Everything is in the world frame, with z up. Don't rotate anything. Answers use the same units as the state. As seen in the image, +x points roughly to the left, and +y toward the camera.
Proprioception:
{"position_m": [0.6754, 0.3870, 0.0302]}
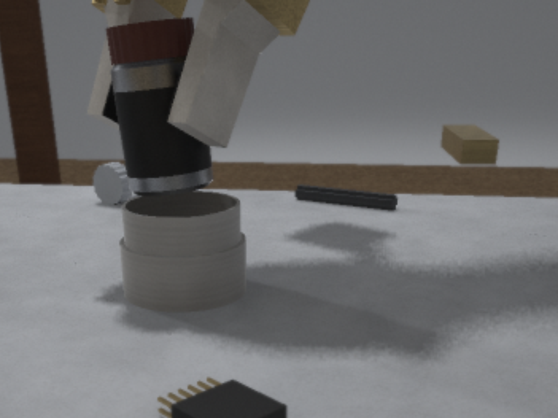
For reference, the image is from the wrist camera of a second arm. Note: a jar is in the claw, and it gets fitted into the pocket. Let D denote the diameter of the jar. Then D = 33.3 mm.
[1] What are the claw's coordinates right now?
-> [0.6754, 0.3870, 0.0302]
